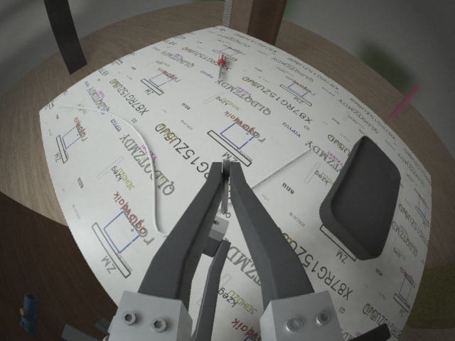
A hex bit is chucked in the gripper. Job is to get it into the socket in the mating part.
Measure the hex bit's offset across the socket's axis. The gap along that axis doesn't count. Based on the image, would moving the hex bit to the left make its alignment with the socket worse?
No
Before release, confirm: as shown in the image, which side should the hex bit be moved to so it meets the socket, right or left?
Left
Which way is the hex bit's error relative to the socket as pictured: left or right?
Right
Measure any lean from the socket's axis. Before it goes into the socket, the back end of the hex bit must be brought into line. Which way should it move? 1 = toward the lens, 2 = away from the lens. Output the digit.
2
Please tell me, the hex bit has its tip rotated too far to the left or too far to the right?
Too far to the right.
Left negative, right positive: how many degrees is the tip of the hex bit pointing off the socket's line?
19.1°
